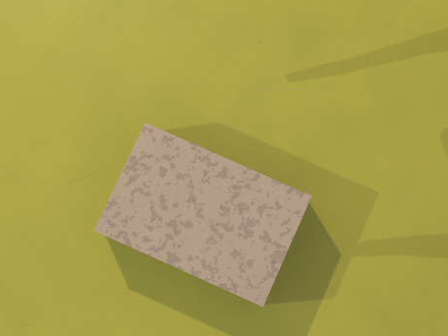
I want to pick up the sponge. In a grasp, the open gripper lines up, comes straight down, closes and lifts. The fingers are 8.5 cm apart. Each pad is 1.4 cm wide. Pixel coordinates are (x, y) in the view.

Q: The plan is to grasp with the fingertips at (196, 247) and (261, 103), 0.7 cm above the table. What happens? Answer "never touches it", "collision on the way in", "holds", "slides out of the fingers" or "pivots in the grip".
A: collision on the way in
